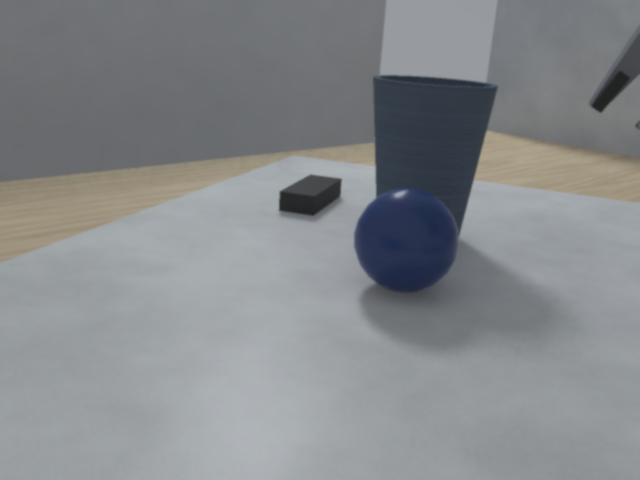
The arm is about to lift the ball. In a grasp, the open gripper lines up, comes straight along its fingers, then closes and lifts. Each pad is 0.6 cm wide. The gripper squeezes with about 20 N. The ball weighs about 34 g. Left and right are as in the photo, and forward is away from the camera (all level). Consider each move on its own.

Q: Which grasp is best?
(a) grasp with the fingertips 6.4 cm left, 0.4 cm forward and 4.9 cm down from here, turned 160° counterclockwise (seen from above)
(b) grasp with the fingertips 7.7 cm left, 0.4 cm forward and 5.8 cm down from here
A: (b)

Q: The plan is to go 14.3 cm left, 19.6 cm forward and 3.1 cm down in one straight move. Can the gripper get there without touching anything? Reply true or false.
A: false

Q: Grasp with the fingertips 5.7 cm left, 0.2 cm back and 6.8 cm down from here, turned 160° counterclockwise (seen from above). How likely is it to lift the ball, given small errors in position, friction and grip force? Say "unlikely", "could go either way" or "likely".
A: unlikely

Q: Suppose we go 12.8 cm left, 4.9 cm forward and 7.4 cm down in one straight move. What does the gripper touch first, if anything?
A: The cup

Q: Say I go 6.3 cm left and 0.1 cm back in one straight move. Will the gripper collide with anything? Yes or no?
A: No

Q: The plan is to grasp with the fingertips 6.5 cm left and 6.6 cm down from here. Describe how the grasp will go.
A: A finger catches its edge, and pushes it aside.

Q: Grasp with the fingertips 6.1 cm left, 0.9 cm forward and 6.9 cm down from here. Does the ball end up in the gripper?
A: No

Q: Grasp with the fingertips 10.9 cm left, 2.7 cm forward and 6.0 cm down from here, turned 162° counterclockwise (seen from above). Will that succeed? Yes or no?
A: No

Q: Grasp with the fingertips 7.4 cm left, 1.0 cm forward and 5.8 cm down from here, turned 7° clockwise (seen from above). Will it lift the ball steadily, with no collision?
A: Yes

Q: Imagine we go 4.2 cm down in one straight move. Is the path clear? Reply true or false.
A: true

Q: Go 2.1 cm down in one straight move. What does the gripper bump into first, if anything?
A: Nothing
